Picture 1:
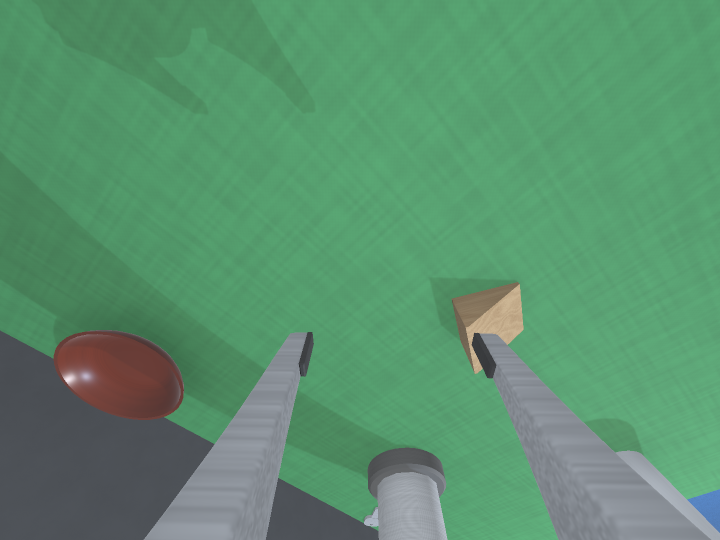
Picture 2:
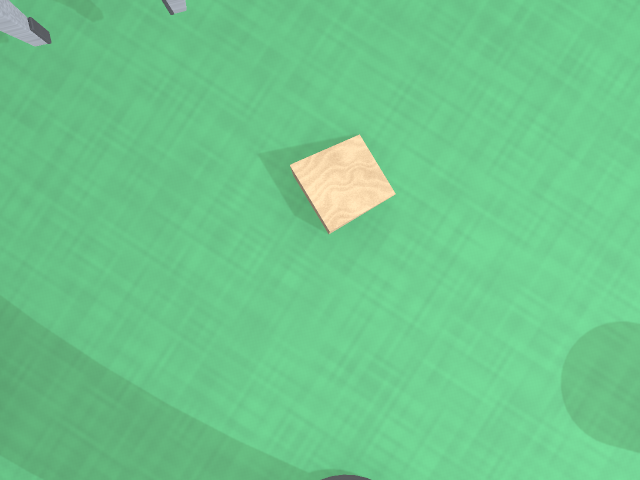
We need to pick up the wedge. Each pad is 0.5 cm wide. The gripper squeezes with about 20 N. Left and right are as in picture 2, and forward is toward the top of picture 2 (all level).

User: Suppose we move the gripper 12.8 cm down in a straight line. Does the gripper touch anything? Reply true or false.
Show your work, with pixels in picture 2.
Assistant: Path of the gripper's tip: (110, 23) to (186, 108)
Height above the table: 12.2 cm to -0.6 cm
After 12.2 cm, a finger hits the table at (223, 100).
Answer: true
